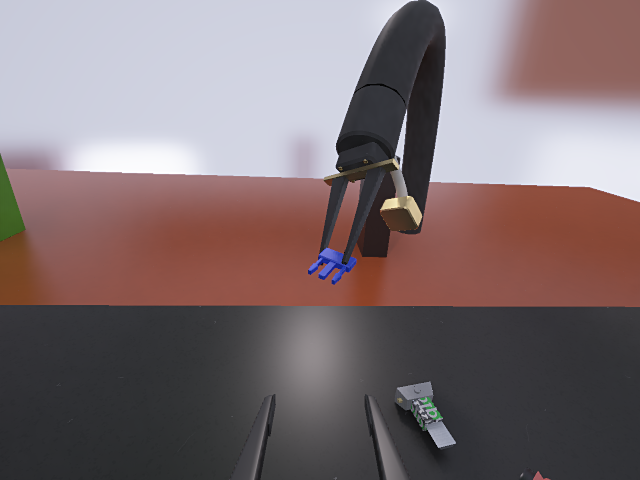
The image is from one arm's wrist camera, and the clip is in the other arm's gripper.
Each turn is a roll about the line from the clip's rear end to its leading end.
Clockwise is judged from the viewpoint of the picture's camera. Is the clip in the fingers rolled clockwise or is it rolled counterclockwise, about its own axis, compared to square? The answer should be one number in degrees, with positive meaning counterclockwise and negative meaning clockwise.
-29
